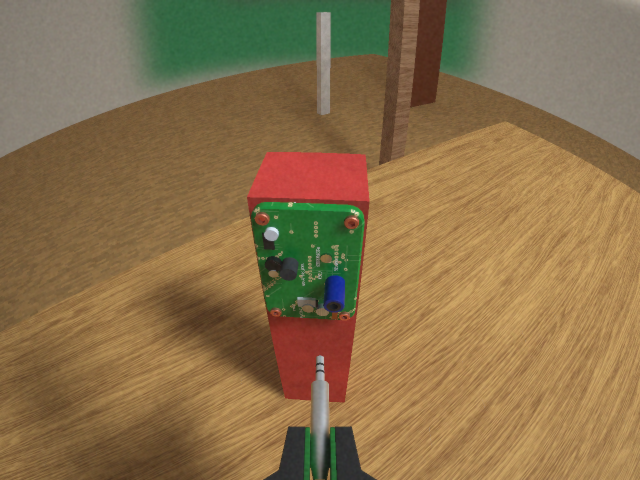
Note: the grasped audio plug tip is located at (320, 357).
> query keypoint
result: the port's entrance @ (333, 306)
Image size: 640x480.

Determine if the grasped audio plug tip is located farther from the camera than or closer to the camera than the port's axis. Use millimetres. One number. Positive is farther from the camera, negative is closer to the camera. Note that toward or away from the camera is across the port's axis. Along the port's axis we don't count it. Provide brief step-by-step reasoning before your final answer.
Tip at (320, 357), port at (333, 306)
Gap along the axis ≈ 22.8 mm
Pushed straight in, it lands at (323, 314)
Its miss has a component of 9.0 px farther from the camera
Scale that way ≈ 1.32 px/mm
Offset = 9.0 / 1.32 = 6.8 mm
Answer: 6.8

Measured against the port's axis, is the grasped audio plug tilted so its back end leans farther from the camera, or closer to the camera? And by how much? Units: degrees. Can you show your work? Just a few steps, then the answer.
If it were straight, the grasped audio plug would be seen about 60° from end-on
It's seen about 54° from end-on
Its back end leans 60 - 54 = 6° closer to the camera, so its tip points farther from the camera
Answer: 6° closer

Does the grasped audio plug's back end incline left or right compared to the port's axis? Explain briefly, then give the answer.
Tip at (320, 357)
50 mm back along its center line: (320, 469)
If it were straight, that would be at (309, 472)
The difference has a component of 9.9 px right
At about 2.88 px/mm, that's 9.9 / 2.88 = 3.4 mm
Its back end leans asin(3.4 / 50) = 4° that way, so its tip points left
Answer: right
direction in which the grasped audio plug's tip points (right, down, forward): [0.00, -0.57, 0.82]
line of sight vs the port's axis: 52°
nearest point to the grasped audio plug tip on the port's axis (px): (331, 349)
